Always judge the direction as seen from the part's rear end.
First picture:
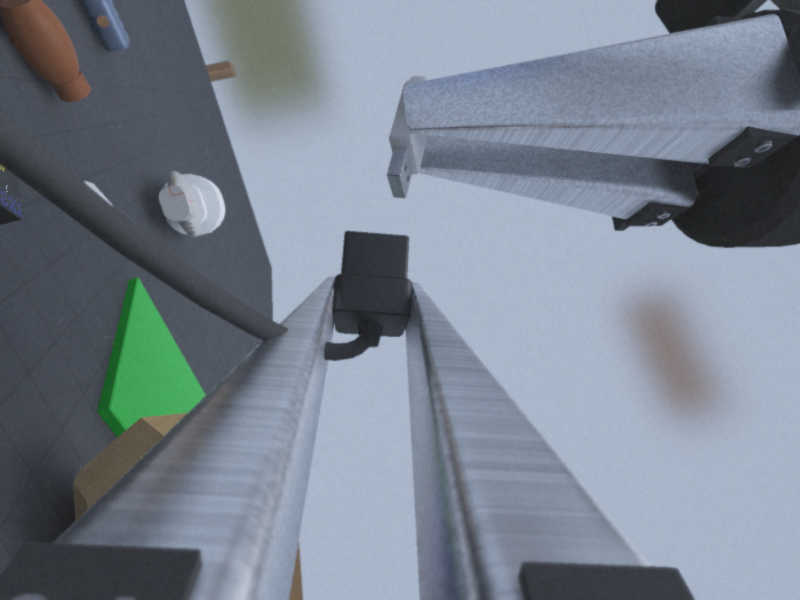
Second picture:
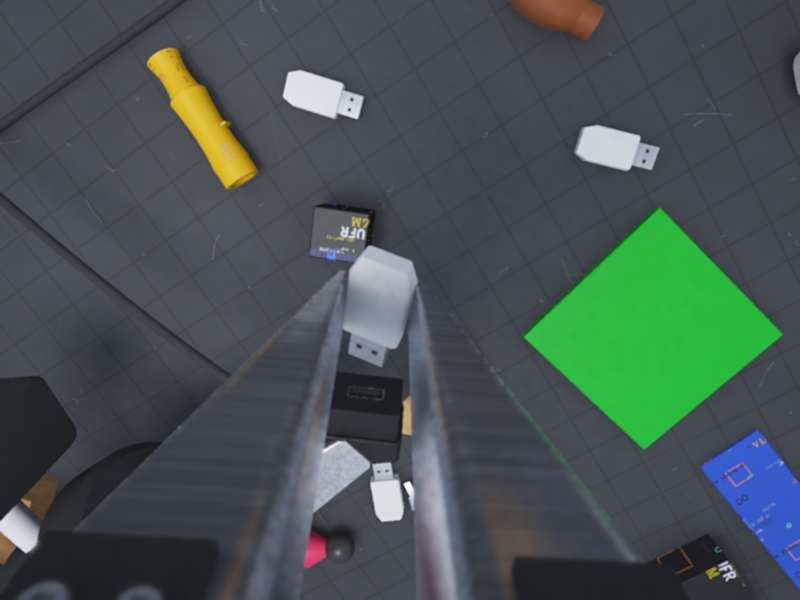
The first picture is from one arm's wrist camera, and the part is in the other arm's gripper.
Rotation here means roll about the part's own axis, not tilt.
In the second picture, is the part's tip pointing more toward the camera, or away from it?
Away
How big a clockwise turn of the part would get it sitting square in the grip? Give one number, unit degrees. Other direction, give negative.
-19.4
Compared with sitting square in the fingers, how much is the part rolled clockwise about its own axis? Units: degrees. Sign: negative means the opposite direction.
19.4
